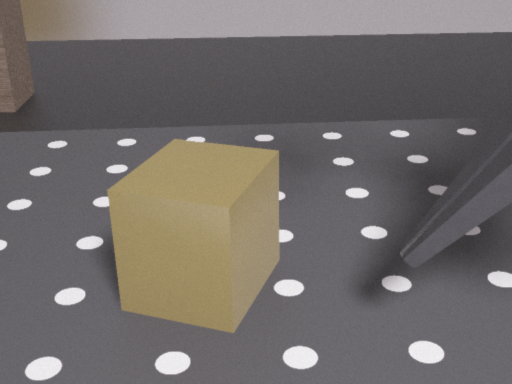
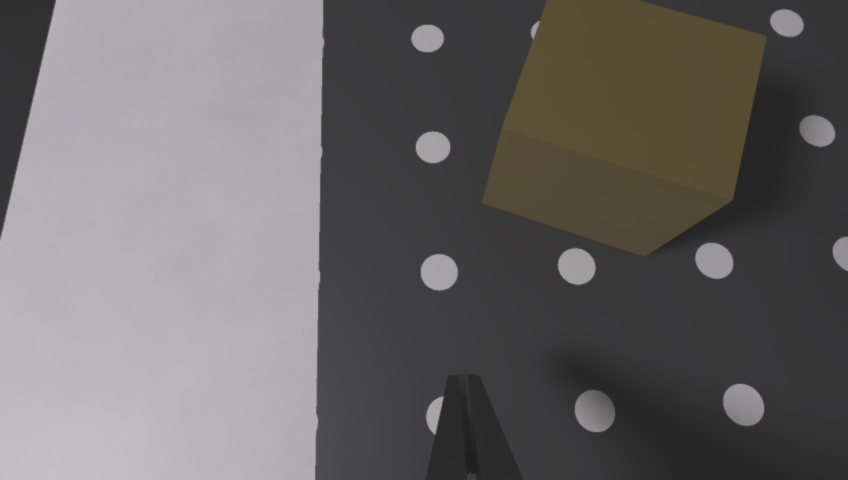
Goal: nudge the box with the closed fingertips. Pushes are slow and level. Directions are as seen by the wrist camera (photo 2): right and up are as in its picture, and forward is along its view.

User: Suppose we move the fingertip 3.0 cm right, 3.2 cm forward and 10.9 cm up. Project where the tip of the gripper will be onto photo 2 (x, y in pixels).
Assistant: (537, 66)

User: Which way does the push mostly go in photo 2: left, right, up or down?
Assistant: up

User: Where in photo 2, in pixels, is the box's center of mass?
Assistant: (604, 131)

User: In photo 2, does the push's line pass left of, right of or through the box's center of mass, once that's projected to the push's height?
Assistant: Left of it

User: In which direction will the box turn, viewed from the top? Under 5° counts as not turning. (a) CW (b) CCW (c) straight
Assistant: a

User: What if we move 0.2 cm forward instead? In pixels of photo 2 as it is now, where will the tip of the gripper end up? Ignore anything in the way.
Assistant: (462, 380)

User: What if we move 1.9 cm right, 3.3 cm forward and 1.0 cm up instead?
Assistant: (507, 332)

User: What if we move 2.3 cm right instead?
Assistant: (536, 382)

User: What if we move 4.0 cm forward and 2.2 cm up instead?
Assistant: (455, 297)

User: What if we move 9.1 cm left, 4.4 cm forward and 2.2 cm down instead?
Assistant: (225, 406)
